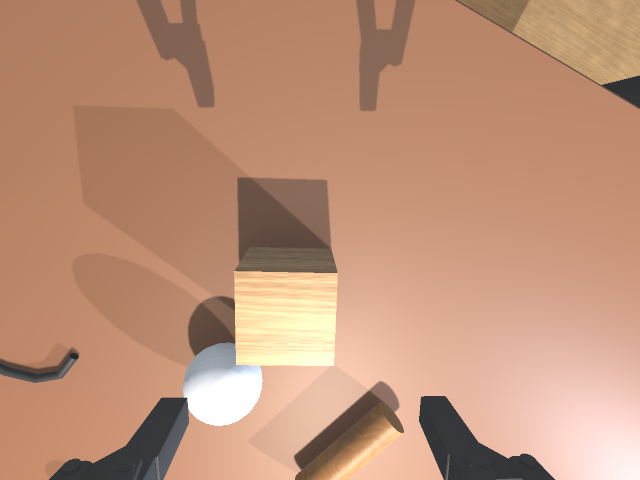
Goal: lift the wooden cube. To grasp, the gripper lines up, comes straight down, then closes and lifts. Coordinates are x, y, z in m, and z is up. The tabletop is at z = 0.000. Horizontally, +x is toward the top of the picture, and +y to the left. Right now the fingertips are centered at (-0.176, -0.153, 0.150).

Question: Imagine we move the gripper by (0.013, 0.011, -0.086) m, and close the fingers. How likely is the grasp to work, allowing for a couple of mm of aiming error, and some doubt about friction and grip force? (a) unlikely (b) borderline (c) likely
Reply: a

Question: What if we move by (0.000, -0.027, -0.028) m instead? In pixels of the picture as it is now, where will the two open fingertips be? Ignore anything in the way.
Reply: (267, 367) and (459, 367)

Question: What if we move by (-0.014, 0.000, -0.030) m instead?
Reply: (211, 392) and (399, 392)

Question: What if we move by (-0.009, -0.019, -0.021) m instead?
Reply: (249, 396) and (446, 394)

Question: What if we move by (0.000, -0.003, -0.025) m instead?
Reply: (212, 371) and (408, 371)
